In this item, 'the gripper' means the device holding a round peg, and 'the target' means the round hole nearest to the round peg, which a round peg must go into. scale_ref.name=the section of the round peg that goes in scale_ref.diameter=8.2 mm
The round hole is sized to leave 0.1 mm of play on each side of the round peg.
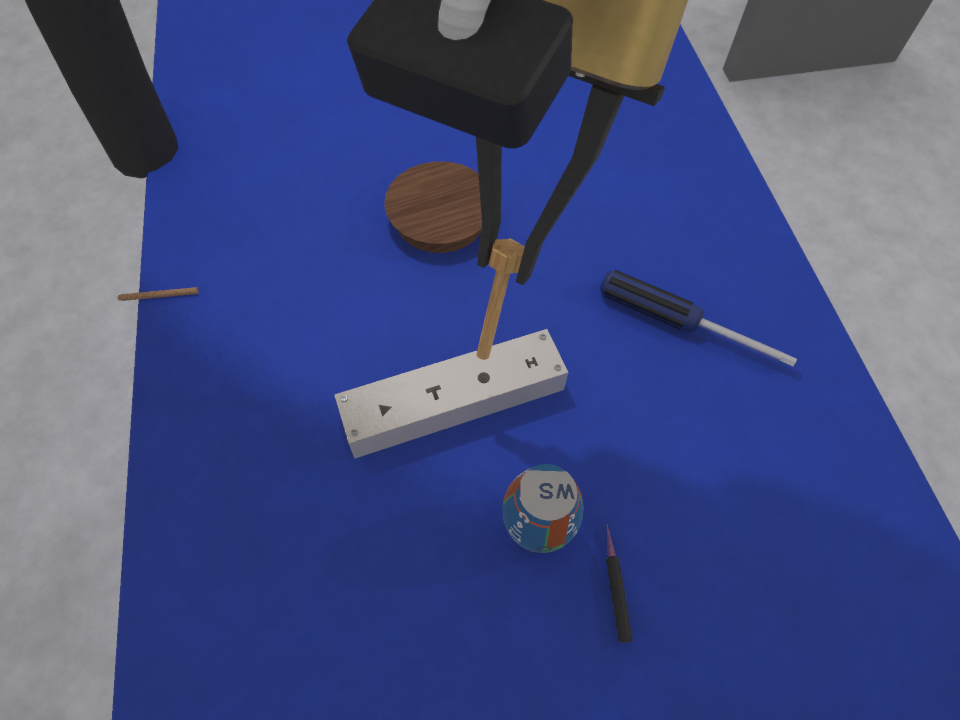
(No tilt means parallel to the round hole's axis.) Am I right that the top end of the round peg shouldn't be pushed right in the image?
Yes
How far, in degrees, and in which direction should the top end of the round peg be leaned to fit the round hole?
8.8° to the left
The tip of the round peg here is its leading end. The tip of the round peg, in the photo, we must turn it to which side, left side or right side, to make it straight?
right
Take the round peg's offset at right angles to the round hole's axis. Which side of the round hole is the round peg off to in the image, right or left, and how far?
Left, 1.1 mm
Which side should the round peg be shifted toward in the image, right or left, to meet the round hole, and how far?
Right, 1.1 mm
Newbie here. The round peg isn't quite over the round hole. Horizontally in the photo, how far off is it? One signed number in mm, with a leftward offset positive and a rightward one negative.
+1.1 mm
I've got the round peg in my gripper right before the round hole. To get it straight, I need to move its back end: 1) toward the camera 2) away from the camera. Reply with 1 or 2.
1
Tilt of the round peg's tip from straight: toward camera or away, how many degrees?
Toward, 18.7°
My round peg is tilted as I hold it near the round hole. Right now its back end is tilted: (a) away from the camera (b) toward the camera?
a
